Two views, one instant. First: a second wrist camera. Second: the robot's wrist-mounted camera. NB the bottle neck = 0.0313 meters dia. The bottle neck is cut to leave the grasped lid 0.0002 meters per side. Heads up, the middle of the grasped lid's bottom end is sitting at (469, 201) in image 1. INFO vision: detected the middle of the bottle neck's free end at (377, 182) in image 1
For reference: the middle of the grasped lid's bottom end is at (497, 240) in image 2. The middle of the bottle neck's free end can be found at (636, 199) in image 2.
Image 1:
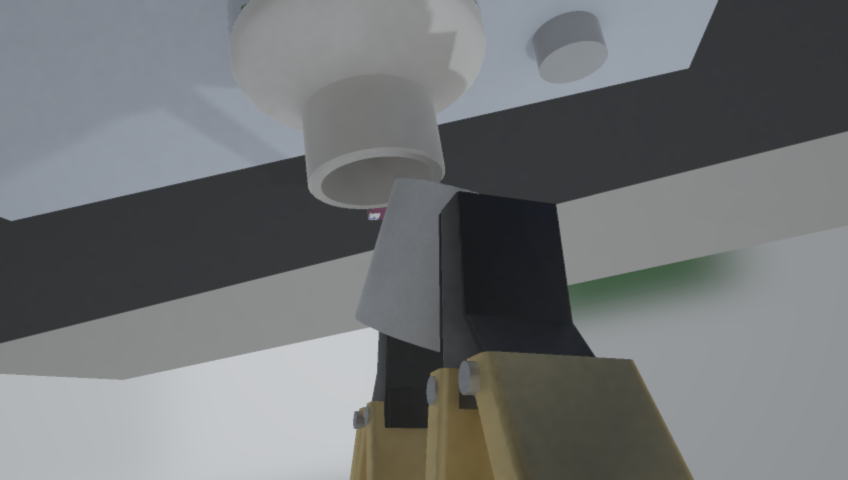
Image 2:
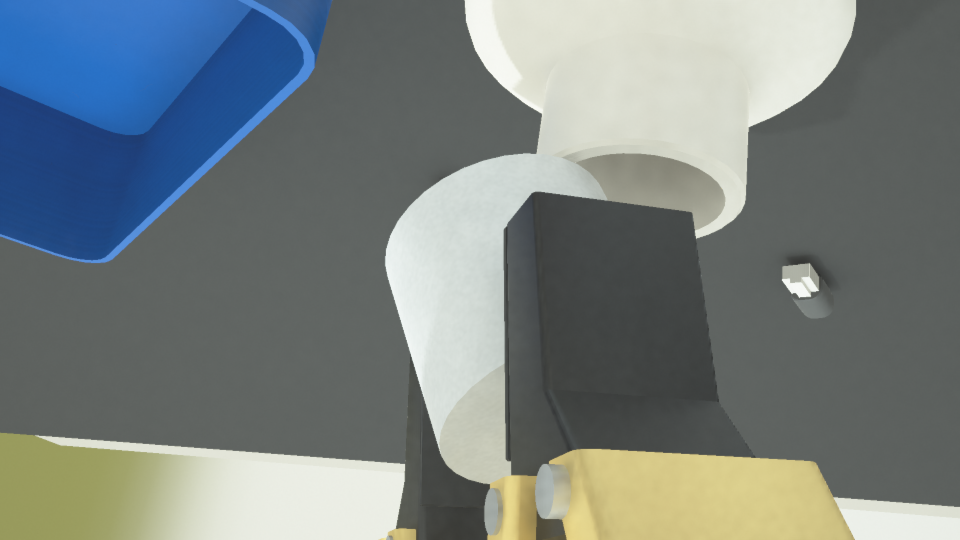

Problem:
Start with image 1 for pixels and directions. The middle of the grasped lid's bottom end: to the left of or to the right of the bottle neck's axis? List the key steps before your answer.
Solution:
Leading end at (469, 201), bottle neck at (377, 182)
Gap along the axis ≈ 8.5 mm
Pushed straight on, it lands at (463, 166)
Its miss has a component of 87.1 px to the right
Scale that way ≈ 4.42 px/mm
Offset = 87.1 / 4.42 = 19.7 mm
=> right
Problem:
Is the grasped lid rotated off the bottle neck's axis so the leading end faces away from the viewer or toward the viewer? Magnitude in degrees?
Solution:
toward, 16 deg
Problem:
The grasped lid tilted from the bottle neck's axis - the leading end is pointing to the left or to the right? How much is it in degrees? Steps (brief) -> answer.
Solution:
Leading end at (469, 201)
30 mm back along its center line: (431, 332)
If it were straight, that would be at (494, 335)
The difference has a component of 60.7 px to the left
At about 4.73 px/mm, that's 60.7 / 4.73 = 12.8 mm
Its back end leans asin(12.8 / 30) = 25° that way, so its leading end points to the right
=> right, 25 deg
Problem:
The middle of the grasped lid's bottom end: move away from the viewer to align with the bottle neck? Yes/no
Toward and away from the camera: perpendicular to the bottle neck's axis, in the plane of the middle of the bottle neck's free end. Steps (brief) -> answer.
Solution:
Image 1: leading end at (469, 201), bottle neck at (377, 182)
Image 2: leading end at (497, 240), bottle neck at (636, 199)
Let g be the gap along the axis, d the offset away from image 1's camera, and s the offset to the right in image 1
s ≈ 19.7 mm
In image 1 it looks 6.5 mm out along the axis: 0.91 g + 0.41 d - 0.03 s = 6.5
In image 2 it looks 7.8 mm out along the axis: 0.88 g - 0.48 d - 0.02 s = 7.8
Solving: g = 8.5 mm, d = -1.5 mm
=> yes
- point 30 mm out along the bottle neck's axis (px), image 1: (394, 311)
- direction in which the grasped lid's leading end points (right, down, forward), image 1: [0.28, -0.96, 0.03]
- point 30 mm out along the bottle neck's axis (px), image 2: (618, 392)
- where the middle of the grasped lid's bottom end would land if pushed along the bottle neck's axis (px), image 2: (505, 190)
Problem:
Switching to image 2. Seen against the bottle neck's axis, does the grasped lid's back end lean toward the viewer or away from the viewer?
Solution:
toward
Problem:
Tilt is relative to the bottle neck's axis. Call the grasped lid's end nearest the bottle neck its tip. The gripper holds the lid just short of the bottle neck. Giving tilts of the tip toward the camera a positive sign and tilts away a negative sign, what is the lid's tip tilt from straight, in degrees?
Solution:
-17°
